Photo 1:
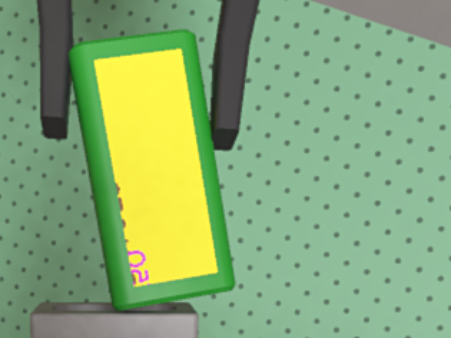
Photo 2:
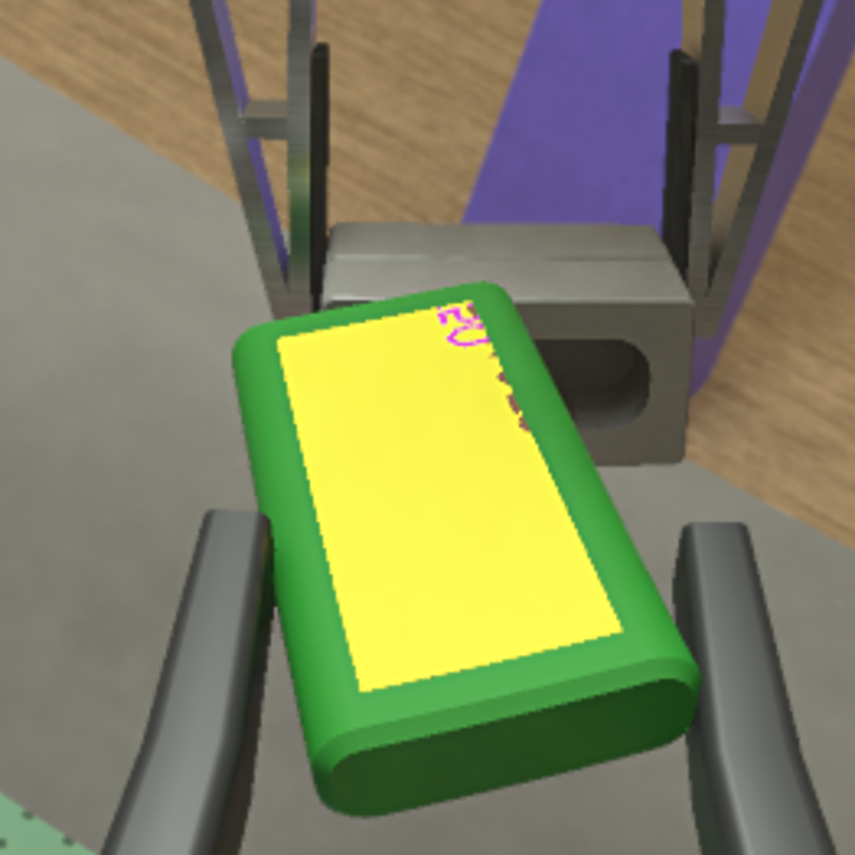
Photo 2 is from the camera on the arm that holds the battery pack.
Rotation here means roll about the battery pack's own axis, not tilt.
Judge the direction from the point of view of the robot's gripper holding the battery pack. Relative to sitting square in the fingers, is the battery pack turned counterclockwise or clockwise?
Counterclockwise
